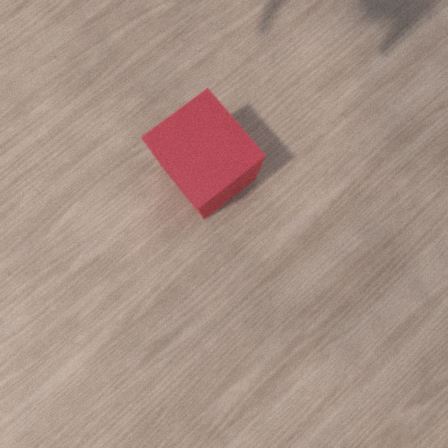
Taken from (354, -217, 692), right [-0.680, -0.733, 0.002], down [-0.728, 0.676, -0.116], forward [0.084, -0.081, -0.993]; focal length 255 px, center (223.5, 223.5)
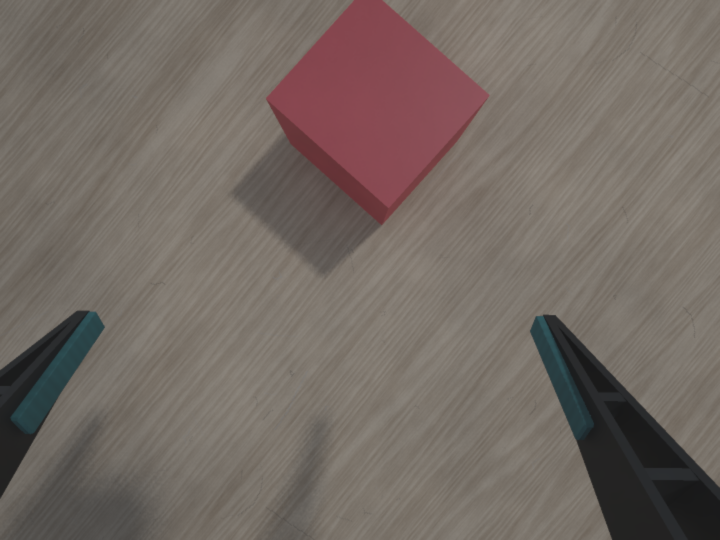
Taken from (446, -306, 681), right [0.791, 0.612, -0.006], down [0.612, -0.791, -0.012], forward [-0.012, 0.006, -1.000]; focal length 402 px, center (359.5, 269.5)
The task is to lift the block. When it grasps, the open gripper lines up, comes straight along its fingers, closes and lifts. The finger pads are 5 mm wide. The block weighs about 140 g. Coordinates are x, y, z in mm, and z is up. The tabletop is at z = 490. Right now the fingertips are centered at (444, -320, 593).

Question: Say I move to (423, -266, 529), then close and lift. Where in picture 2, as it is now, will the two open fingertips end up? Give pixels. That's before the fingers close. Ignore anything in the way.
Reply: (255, 153) and (503, 155)

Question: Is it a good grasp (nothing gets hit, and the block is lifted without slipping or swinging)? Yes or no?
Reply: No

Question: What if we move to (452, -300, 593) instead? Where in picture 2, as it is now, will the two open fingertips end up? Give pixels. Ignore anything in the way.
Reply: (184, 268) and (615, 272)

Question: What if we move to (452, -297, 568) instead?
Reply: (231, 261) and (568, 264)

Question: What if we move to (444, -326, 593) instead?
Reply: (83, 342) and (513, 346)
